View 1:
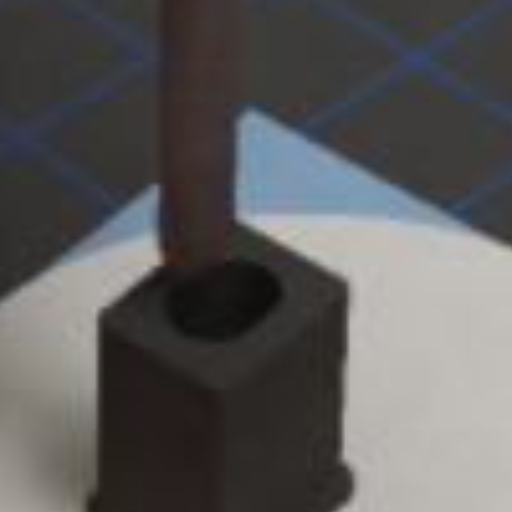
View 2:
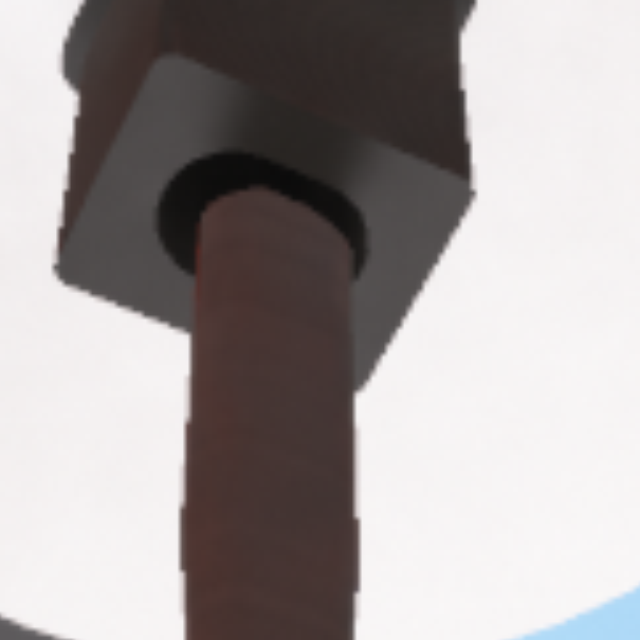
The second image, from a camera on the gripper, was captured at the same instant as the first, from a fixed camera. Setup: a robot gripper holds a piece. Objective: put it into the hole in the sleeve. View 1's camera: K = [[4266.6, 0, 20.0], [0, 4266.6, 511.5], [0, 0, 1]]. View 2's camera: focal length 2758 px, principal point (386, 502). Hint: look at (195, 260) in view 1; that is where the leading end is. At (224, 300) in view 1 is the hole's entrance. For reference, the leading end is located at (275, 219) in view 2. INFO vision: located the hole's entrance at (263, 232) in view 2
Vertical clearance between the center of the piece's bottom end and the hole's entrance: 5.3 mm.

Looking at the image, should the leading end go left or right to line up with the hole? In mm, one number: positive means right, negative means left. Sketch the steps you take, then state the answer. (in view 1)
Leading end at (195, 260), hole at (224, 300)
Gap along the axis ≈ 5.3 mm
Pushed straight in, it lands at (195, 290)
Its miss has a component of 29.2 px left
Scale that way ≈ 7.56 px/mm
Offset = 29.2 / 7.56 = 3.9 mm
=> 3.9

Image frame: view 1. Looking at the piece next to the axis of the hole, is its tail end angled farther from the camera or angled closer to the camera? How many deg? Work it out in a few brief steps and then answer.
Leading end at (195, 260)
30 mm back along its center line: (198, 85)
If it were straight, that would be at (199, 85)
The difference has a component of 0.0 px farther from the camera
At about 5.09 px/mm, that's 0.0 / 5.09 = 0.0 mm
Its tail end leans asin(0.0 / 30) = 0° that way
=> 0 degrees

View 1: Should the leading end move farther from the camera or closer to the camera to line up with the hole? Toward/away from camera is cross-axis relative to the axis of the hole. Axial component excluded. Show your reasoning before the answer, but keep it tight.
View 1: leading end at (195, 260), hole at (224, 300)
View 2: leading end at (275, 219), hole at (263, 232)
Let g be the gap along the axis, d the offset away from view 1's camera, and s the offset to the right in view 1
s ≈ -3.9 mm
In view 1 it looks 5.2 mm out along the axis: 0.73 g + 0.68 d = 5.2
In view 2 it looks 0.9 mm across the axis (right is positive): 0.97 d + 0.26 s = 0.9
Solving: g = 5.3 mm, d = 2.0 mm
=> closer

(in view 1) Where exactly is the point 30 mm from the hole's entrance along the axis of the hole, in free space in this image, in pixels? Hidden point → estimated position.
(228, 127)

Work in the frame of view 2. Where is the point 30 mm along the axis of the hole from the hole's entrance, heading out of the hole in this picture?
(258, 446)

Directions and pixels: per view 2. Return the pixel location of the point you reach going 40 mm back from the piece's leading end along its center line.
(270, 524)

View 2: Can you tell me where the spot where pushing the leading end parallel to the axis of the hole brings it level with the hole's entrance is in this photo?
(275, 185)
